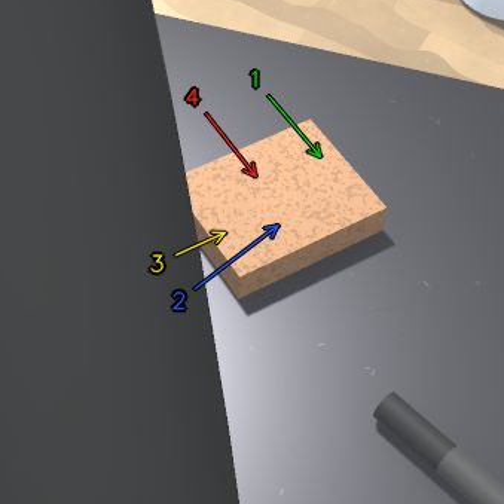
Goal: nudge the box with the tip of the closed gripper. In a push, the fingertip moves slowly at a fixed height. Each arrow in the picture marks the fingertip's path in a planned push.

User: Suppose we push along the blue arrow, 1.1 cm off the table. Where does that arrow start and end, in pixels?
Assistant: From (195, 288) to (277, 225)

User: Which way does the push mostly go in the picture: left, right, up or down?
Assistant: right

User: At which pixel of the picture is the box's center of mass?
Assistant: (275, 205)

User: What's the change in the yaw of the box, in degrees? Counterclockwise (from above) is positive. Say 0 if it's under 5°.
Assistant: 16
